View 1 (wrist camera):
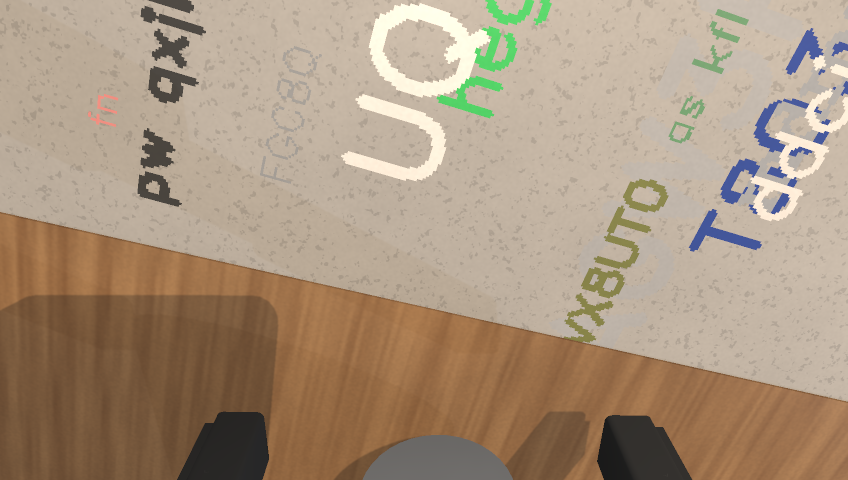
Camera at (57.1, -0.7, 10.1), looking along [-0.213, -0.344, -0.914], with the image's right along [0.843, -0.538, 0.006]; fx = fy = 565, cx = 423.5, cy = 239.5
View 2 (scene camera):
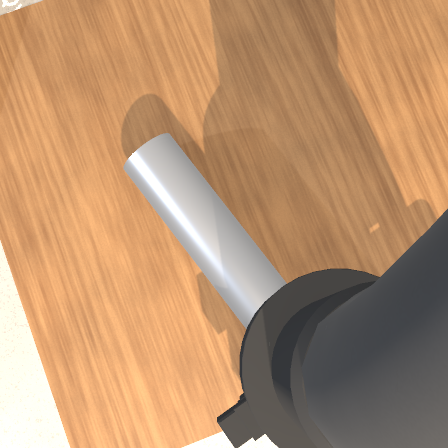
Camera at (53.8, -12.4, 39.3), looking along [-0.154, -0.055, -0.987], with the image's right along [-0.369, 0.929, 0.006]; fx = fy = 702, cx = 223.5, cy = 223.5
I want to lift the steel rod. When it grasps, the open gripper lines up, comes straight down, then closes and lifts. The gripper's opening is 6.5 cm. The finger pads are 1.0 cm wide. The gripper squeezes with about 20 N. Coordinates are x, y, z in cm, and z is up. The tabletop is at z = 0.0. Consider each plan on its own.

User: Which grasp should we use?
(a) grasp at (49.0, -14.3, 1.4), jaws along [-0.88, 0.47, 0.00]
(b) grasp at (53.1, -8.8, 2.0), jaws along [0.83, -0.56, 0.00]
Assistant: (a)

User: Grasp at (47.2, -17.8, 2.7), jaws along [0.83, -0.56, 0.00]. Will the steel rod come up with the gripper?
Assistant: No

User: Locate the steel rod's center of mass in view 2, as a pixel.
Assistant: (218, 244)

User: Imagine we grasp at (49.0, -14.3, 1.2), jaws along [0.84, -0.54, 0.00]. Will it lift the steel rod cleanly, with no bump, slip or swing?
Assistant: Yes.
